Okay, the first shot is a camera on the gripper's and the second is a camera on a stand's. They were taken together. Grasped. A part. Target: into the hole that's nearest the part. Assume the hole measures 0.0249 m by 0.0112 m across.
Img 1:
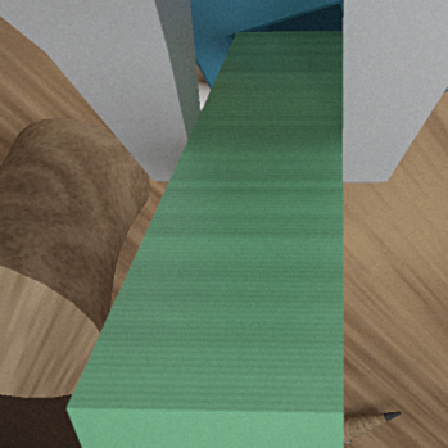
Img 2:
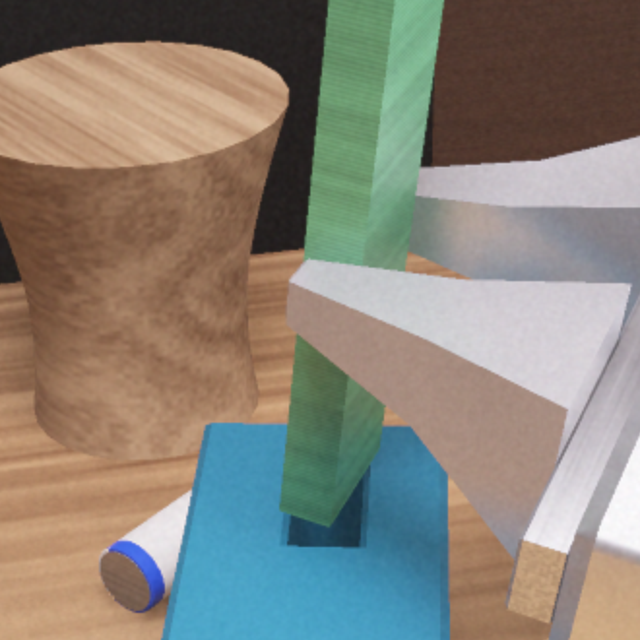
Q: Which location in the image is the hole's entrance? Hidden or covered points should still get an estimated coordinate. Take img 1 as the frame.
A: [293, 45]
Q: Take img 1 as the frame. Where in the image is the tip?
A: [290, 51]
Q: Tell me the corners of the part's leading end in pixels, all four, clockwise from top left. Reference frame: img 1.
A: [236, 31], [342, 31], [342, 69], [240, 69]
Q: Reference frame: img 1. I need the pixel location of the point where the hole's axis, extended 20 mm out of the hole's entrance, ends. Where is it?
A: [282, 95]
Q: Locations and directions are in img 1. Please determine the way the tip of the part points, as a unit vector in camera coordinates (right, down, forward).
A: [0.03, -0.55, 0.84]
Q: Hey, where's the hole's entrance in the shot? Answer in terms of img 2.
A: [327, 497]
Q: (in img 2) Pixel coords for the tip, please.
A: [330, 479]
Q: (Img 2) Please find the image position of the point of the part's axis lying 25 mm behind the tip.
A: [346, 347]
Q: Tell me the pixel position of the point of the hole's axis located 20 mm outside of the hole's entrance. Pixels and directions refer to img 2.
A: [325, 388]
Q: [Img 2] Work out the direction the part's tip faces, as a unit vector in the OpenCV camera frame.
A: [-0.07, 0.76, 0.65]
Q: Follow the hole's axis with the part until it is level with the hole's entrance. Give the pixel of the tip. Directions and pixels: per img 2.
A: [330, 497]
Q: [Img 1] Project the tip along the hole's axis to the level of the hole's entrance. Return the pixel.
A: [292, 43]
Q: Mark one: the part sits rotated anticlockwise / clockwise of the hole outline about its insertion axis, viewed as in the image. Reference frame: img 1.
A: clockwise
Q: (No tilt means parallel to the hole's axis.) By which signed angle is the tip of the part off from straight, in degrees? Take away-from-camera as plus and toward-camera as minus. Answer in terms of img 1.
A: +7.6°
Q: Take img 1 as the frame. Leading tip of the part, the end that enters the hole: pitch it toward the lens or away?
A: Toward the lens
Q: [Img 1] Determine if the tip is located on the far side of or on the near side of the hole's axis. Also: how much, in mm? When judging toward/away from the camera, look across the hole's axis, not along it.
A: 0.5 mm to the near side
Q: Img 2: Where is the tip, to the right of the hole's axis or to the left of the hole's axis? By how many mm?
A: 0.6 mm right
